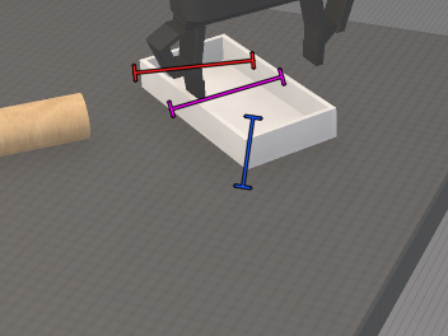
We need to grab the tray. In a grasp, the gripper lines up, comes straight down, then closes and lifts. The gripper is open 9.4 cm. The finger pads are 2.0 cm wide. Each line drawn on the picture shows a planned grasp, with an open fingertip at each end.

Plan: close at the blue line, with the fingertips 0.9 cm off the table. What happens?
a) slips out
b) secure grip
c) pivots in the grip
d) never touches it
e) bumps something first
b
